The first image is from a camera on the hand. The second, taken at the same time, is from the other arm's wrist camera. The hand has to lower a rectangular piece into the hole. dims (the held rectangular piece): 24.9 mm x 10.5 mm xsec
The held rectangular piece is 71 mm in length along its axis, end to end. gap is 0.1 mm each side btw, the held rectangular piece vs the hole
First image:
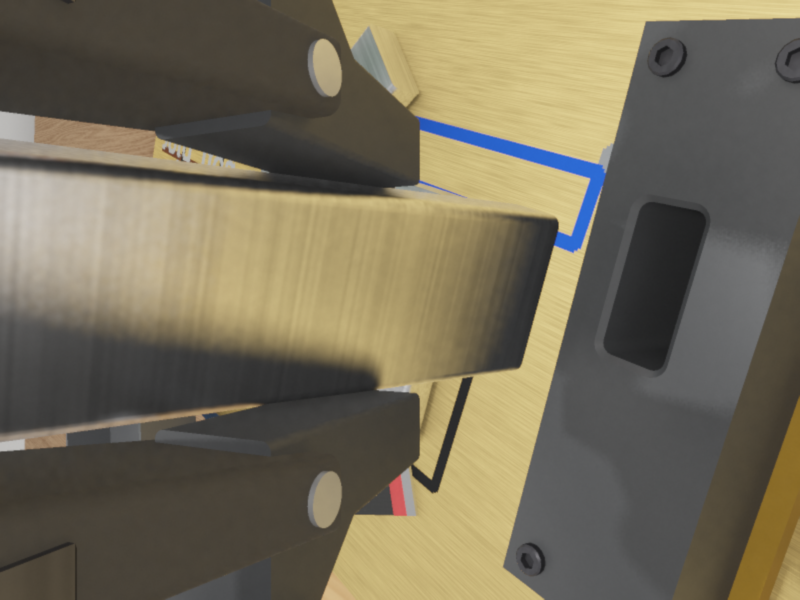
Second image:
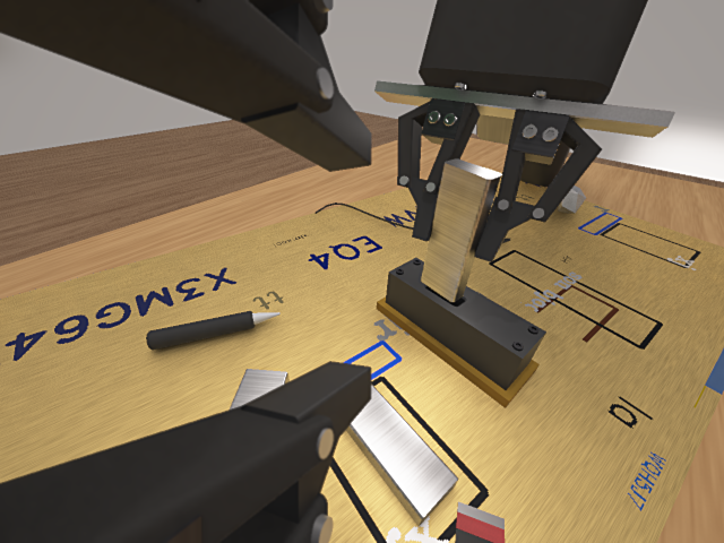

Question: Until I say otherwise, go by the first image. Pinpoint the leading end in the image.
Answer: [513, 287]
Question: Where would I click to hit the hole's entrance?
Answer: [648, 286]
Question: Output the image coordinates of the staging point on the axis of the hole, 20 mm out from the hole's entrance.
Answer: [575, 283]
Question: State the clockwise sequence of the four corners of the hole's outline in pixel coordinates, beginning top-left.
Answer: [639, 198], [706, 212], [657, 375], [597, 350]
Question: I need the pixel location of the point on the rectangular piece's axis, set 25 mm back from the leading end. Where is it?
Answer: [391, 288]
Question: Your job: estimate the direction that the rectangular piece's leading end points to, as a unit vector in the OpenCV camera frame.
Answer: [0.75, -0.02, 0.66]
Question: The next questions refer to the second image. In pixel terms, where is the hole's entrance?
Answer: [445, 292]
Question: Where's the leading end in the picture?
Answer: [441, 287]
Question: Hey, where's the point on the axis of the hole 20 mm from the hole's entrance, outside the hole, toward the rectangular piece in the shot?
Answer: [451, 267]
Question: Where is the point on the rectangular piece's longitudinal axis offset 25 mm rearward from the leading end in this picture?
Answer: [450, 252]
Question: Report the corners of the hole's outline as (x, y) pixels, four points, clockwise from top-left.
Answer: [424, 286], [434, 280], [466, 299], [456, 306]
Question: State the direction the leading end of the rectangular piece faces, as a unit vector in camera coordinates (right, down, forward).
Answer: [-0.04, 0.79, 0.61]
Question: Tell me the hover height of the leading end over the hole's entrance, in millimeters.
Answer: 14
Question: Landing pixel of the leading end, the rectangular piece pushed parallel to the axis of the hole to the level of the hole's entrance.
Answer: [437, 305]
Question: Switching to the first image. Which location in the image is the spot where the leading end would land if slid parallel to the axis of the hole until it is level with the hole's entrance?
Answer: [565, 288]
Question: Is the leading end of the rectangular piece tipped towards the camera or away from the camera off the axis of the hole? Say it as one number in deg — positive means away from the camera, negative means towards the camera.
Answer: -1
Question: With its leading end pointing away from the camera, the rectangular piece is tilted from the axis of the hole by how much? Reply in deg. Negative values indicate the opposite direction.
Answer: -1
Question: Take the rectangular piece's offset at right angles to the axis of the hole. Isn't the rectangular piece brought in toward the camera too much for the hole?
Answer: No
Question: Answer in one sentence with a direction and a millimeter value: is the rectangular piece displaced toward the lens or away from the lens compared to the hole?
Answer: It is displaced 15 mm away from the lens.
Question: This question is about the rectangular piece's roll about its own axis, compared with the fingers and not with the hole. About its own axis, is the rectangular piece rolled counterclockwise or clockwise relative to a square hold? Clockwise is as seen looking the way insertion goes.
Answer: clockwise
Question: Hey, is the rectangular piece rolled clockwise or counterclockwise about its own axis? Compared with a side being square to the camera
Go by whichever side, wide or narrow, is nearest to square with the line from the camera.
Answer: clockwise
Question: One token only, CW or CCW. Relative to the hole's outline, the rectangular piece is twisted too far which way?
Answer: CW
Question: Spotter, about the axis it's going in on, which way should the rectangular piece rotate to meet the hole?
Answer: Counterclockwise
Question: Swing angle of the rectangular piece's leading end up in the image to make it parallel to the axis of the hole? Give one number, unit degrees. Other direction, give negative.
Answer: -1
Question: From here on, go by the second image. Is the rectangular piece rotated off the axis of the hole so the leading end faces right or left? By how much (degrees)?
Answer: 1 deg left
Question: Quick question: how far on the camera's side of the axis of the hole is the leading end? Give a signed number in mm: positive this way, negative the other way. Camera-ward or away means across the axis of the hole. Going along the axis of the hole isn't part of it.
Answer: 14
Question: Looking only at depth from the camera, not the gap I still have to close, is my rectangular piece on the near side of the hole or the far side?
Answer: It's on the near side.
